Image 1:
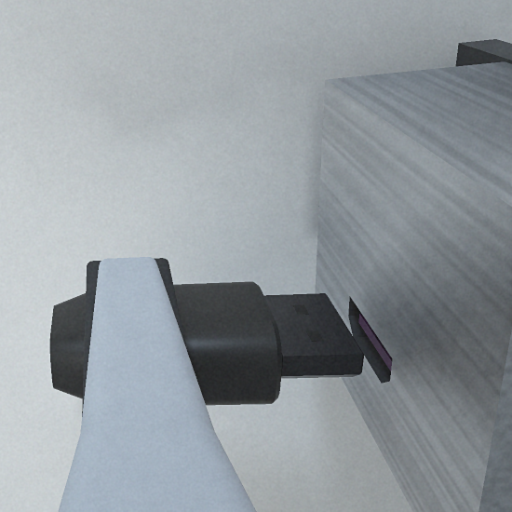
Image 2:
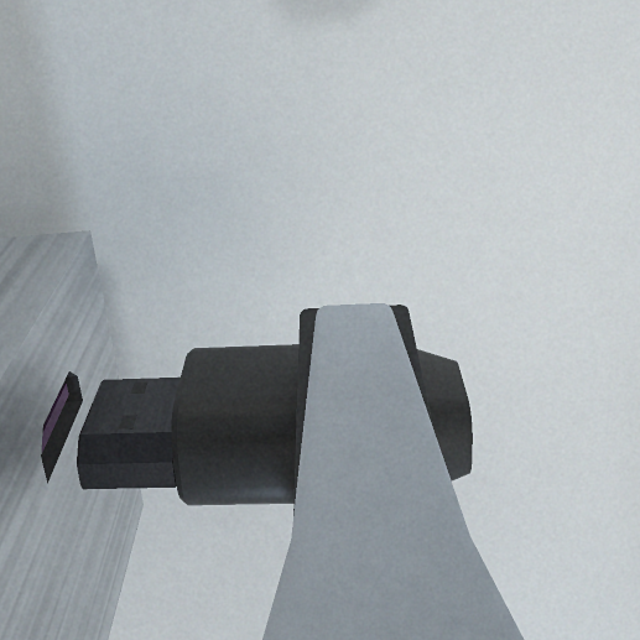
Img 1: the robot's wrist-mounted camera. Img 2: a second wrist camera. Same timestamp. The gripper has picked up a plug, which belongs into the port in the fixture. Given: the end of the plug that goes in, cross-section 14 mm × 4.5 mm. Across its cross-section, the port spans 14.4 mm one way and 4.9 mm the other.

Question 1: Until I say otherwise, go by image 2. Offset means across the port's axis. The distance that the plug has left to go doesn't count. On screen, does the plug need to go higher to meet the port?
Yes
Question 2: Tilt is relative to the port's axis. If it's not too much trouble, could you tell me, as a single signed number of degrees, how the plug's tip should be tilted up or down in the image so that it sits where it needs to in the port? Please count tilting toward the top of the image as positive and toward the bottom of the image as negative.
-2°
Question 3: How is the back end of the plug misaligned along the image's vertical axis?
Tilted down
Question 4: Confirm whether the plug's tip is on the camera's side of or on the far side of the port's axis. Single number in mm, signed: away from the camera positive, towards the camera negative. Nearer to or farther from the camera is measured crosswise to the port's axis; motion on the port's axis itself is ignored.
0.4
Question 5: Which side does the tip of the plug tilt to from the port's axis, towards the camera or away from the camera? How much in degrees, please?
1° towards
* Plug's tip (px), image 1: (343, 337)
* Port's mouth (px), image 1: (367, 342)
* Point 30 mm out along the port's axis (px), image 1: (117, 355)
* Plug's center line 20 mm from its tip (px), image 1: (174, 342)
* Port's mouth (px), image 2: (61, 418)
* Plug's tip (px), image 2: (93, 425)
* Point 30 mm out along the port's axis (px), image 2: (375, 398)
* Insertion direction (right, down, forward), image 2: [-0.99, 0.08, 0.12]
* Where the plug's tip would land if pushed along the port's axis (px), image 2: (63, 427)
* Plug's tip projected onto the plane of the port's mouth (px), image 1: (368, 336)
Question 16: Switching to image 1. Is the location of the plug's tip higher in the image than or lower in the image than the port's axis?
Higher
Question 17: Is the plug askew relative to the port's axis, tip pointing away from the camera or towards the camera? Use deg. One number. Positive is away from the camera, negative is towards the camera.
1
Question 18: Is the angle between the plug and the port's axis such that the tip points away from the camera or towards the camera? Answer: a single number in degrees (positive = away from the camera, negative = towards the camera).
1
